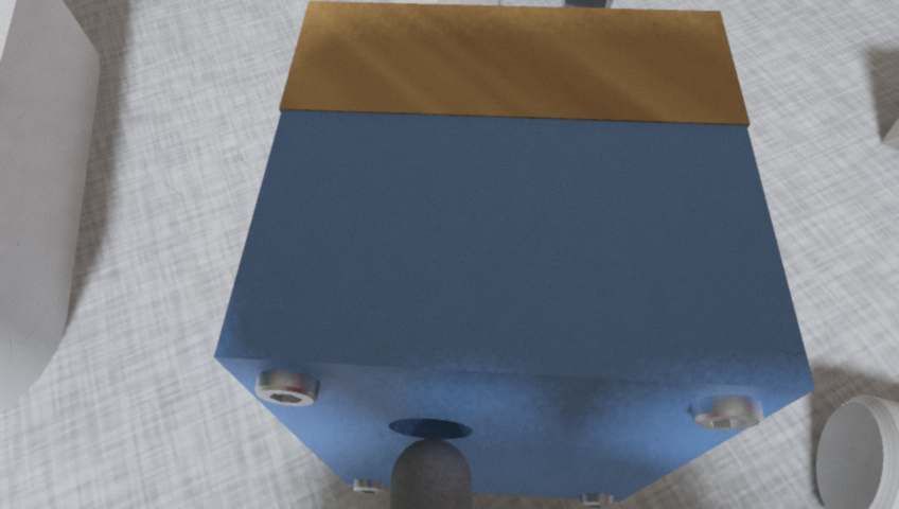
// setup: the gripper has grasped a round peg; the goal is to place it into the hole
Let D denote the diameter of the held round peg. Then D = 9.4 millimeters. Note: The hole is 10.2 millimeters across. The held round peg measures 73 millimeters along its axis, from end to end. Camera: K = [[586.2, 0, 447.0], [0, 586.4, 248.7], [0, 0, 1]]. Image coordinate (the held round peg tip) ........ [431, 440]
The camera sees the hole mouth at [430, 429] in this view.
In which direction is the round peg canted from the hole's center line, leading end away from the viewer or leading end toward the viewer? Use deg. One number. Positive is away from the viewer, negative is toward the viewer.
1
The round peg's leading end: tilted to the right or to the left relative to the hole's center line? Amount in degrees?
4 degrees left
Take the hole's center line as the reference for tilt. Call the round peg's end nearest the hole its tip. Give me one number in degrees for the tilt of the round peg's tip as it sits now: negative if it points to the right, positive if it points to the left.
+4°
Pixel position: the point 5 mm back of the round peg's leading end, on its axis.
[431, 484]
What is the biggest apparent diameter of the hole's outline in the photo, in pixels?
84
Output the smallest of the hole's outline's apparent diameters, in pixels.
20
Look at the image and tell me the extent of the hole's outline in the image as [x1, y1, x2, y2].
[388, 418, 472, 439]
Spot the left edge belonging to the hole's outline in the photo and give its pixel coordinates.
[388, 426]
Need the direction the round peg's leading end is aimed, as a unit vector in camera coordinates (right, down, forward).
[0.00, -0.86, 0.52]
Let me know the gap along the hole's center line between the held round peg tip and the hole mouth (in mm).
1.3
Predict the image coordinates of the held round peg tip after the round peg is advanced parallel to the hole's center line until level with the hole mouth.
[432, 429]
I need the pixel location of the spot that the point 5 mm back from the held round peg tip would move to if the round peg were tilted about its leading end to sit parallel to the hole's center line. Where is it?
[428, 484]
